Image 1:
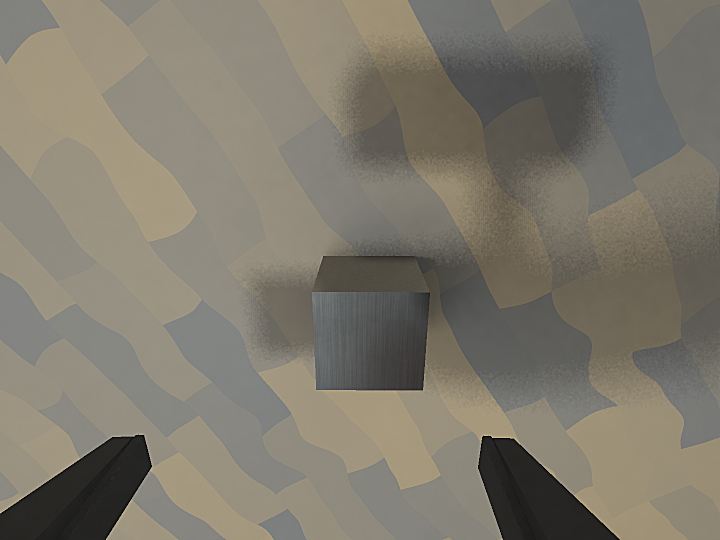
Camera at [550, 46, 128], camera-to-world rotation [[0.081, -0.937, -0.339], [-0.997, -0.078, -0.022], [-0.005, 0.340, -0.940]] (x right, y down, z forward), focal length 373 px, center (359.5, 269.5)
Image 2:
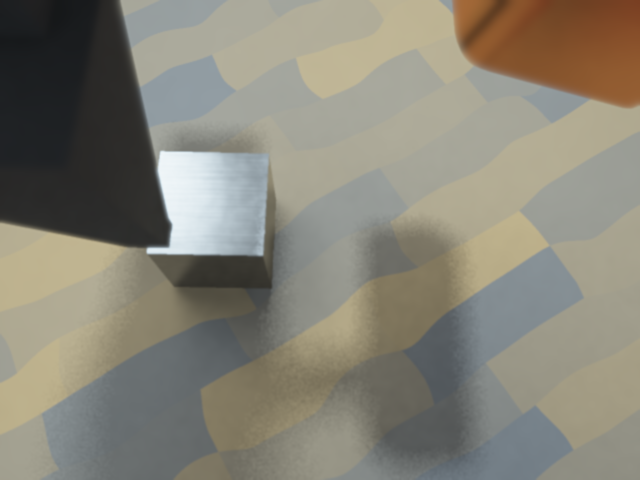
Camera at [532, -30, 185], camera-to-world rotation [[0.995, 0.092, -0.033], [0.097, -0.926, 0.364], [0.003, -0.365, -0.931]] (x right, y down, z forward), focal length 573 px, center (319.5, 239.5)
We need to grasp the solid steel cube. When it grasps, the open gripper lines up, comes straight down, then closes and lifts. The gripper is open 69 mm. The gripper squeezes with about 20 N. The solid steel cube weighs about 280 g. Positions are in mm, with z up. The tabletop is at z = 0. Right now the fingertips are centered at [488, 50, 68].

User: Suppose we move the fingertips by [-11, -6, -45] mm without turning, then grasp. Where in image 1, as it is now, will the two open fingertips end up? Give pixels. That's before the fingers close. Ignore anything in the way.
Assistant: [244, 368] and [452, 369]

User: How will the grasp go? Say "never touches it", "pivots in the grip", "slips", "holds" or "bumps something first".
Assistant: holds

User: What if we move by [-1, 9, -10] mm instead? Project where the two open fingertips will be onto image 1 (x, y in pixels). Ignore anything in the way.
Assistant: [132, 416] and [428, 417]

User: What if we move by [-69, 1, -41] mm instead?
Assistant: [226, 505] and [409, 506]

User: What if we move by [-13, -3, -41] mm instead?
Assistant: [230, 382] and [442, 383]

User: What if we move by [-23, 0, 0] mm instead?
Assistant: [160, 525] and [460, 527]
